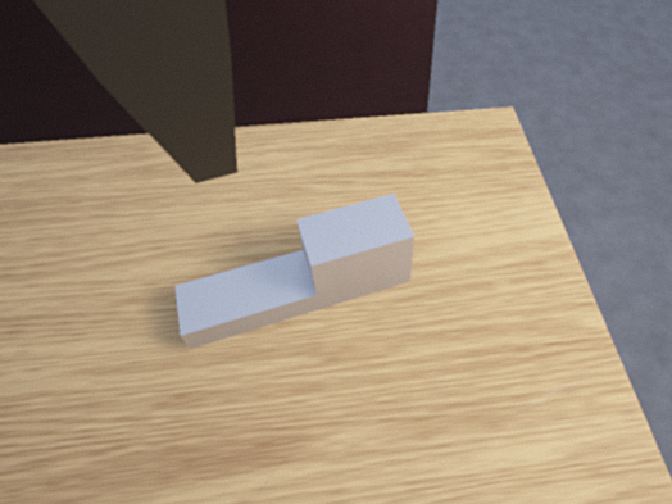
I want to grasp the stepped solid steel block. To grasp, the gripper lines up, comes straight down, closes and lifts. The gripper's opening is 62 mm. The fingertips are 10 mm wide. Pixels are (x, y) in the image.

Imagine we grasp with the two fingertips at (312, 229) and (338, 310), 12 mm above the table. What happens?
It's held firmly, and lifts cleanly.
